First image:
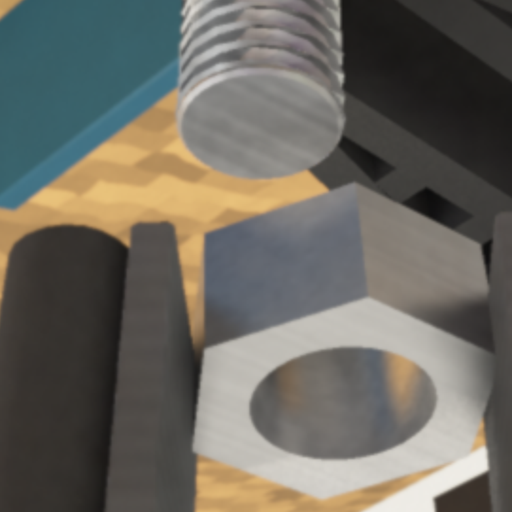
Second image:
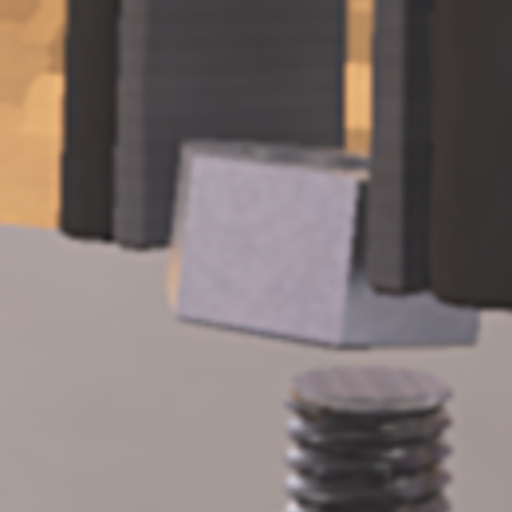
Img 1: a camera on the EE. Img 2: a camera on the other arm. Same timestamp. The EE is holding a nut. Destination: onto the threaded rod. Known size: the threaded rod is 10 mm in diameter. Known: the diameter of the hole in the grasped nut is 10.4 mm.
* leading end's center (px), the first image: (332, 287)
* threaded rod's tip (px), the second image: (369, 381)

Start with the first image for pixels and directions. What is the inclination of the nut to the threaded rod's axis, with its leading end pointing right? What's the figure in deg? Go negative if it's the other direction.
-3
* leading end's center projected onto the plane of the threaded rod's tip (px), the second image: (314, 415)

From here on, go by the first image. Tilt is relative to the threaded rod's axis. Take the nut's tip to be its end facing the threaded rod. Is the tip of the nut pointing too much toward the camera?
No
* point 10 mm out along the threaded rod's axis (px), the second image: (372, 207)
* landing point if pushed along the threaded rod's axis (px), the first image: (330, 220)
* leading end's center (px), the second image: (316, 319)

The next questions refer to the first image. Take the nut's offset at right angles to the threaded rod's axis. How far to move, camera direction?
8.5 mm toward the camera.

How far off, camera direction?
8.5 mm too far from the camera.
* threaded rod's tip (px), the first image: (259, 129)
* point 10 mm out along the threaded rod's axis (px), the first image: (257, 269)
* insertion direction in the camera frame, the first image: [-0.01, -0.72, 0.69]
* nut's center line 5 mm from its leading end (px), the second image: (326, 225)
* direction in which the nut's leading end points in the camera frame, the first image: [-0.06, -0.67, 0.74]
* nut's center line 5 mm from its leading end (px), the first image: (338, 354)
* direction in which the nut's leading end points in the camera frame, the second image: [-0.11, 0.99, -0.12]

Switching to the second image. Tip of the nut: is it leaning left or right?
Left.

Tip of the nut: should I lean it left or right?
Right.
